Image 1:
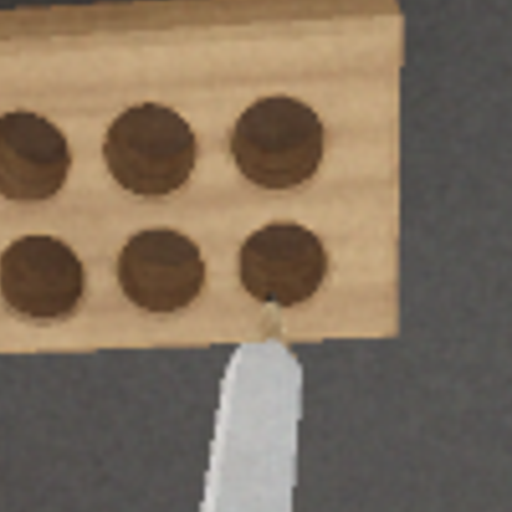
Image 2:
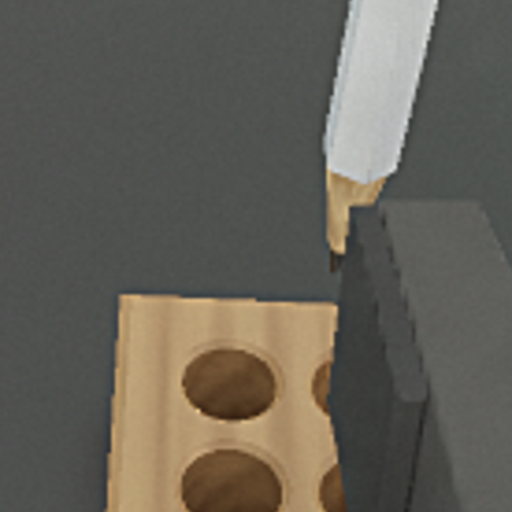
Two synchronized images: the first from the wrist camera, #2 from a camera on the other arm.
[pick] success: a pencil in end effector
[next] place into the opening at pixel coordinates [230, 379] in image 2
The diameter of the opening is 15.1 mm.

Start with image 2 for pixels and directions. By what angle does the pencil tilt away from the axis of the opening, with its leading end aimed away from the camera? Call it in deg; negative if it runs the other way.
3
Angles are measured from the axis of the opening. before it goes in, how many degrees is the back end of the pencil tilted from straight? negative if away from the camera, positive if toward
+3°
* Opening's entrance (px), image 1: x=278, y=145
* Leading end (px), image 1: x=272, y=294
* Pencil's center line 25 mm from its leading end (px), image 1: x=262, y=377
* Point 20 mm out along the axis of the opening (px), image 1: x=279, y=188
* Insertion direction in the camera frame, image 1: [0.05, -0.55, 0.83]
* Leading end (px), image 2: x=334, y=271
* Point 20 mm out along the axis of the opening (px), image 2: x=237, y=291
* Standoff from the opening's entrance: 27 mm
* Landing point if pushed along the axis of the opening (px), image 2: x=317, y=391
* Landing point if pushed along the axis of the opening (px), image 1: x=271, y=229
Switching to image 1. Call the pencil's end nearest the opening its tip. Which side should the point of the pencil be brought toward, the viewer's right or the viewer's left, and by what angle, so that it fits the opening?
The viewer's left, 3°
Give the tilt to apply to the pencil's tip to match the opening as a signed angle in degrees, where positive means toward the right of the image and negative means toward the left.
-3°
